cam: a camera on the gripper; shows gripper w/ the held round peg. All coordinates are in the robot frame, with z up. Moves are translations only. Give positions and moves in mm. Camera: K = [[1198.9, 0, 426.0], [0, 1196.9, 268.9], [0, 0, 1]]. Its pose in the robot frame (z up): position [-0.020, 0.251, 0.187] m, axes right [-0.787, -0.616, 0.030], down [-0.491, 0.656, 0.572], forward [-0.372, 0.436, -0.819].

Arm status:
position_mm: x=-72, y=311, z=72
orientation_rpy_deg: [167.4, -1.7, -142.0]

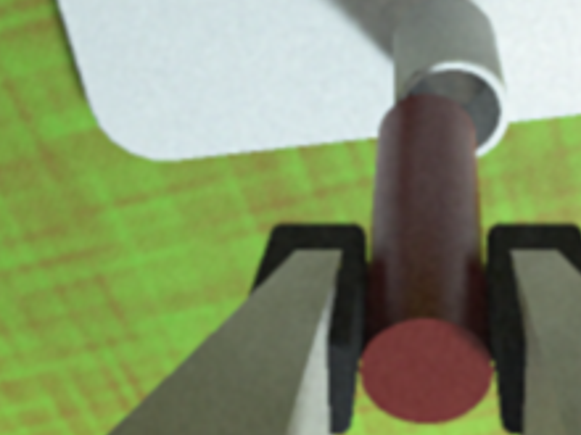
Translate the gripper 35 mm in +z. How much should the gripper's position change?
x=0, y=0, z=35

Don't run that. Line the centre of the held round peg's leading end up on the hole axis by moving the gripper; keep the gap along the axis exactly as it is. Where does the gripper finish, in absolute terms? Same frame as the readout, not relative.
x=-75, y=309, z=72

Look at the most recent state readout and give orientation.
[167.4, -1.7, -142.0]
